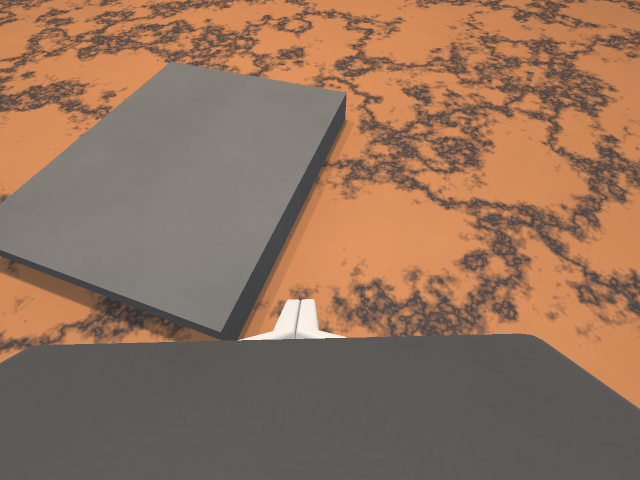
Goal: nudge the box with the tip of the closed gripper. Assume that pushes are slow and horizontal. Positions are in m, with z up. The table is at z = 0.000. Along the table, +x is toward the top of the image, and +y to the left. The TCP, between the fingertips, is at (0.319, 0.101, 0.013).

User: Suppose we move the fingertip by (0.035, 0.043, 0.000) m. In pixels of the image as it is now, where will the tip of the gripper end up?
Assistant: (218, 248)

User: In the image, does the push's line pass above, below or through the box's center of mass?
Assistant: Below it

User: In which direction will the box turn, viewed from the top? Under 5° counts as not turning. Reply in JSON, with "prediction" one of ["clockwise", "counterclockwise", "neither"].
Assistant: {"prediction": "clockwise"}
